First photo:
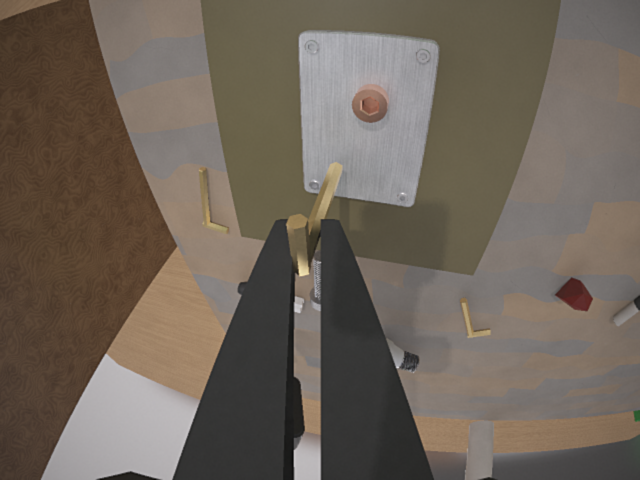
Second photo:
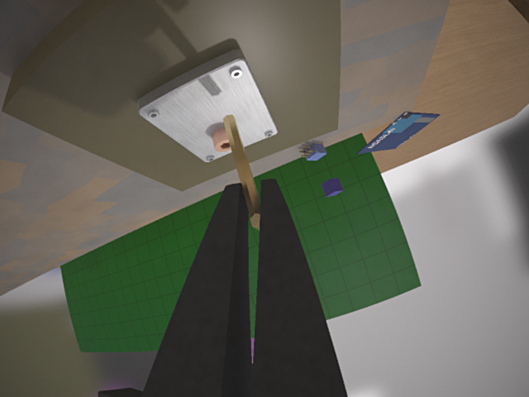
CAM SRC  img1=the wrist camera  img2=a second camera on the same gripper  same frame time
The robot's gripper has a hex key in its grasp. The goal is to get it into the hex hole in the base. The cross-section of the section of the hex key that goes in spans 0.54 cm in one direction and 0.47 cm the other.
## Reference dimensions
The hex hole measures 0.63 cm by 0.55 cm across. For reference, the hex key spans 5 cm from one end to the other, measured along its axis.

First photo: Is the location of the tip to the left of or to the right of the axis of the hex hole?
left

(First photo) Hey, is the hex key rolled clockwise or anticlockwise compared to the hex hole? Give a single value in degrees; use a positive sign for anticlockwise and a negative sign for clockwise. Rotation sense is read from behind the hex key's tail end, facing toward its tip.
-1

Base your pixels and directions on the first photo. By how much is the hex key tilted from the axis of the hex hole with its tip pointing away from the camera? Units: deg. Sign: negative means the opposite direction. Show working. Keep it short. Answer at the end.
If it were straight, the hex key would be seen about 32° from end-on
It's seen about 37° from end-on
Its tail end leans 37 - 32 = 5° further from the camera, so its tip points nearer to the camera
Answer: -5

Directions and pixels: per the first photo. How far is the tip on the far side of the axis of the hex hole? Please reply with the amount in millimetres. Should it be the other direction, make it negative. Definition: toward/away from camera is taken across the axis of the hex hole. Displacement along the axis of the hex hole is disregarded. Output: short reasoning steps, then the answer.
The first photo: tip at [336, 167], hex hole at [369, 106]
The second photo: tip at [228, 117], hex hole at [226, 145]
Let g be the gap along the axis, d the offset away from the first photo's camera, and s the offset to the right in the first photo
s ≈ -3.0 mm
In the first photo it looks 26.3 mm out along the axis: 0.34 g + 0.94 d + 0.04 s = 26.3
In the second photo it looks -11.4 mm out along the axis: 0.88 g - 0.47 d - 0.02 s = -11.4
Solving: g = 1.7 mm, d = 27.5 mm
Answer: 27.5
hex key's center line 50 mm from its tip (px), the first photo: [299, 270]
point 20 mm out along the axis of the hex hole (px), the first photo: [362, 127]
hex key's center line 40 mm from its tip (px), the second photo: [253, 202]
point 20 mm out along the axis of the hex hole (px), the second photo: [236, 180]
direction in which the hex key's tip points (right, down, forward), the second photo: [-0.28, -0.90, 0.33]
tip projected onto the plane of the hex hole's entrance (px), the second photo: [227, 114]
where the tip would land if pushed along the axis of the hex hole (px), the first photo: [337, 165]

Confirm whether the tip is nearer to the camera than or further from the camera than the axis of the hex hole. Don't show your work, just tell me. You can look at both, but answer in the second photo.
nearer
